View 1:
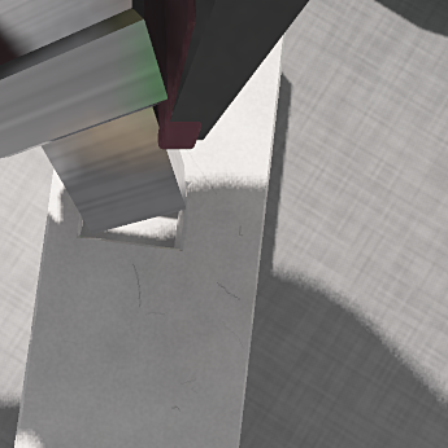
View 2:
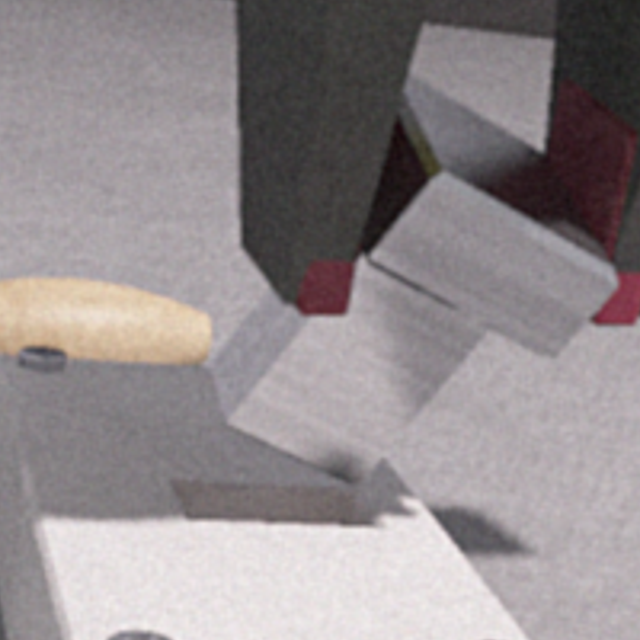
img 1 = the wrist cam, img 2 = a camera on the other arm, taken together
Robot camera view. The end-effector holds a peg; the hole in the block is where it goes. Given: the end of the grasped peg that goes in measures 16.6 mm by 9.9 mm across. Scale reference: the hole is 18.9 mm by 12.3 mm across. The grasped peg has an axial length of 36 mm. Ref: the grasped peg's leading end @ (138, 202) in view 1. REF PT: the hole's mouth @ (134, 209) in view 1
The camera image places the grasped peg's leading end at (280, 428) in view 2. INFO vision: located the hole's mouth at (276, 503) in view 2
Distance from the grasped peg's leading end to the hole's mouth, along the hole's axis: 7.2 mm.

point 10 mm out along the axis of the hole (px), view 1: (141, 184)
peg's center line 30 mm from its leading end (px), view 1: (67, 38)
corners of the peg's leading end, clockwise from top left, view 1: (98, 195), (182, 171), (183, 209), (96, 233)
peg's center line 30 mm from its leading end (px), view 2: (462, 207)
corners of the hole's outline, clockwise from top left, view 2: (174, 481), (355, 489), (381, 527), (191, 518)
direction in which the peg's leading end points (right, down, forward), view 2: [-0.60, 0.75, 0.28]
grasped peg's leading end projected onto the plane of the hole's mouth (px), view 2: (272, 498)
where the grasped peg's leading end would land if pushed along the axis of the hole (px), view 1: (133, 219)

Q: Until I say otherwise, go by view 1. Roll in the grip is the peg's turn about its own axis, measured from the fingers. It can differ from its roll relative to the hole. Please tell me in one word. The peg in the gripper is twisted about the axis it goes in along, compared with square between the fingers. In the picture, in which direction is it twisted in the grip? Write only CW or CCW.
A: CW

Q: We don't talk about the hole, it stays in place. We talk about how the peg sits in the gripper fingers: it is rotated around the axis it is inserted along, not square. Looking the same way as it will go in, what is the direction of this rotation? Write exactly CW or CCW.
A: CW

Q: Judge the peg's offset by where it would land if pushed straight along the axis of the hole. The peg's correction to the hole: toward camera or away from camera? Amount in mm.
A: Away from camera, 1.8 mm.

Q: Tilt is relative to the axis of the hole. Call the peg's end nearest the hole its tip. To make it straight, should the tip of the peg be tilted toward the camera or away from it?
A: The tip should be tilted 14° away from the camera.

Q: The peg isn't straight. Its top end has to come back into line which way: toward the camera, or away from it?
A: toward

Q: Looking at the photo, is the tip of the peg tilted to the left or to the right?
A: To the right.

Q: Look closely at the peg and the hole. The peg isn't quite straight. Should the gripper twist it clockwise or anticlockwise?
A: clockwise

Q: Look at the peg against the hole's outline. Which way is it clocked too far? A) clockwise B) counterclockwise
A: B

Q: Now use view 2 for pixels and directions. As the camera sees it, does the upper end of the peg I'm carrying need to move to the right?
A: No

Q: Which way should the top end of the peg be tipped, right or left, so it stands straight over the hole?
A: It should be tipped left.

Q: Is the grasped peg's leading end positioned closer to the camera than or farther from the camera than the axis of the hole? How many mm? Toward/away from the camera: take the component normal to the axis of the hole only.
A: farther, 1.8 mm
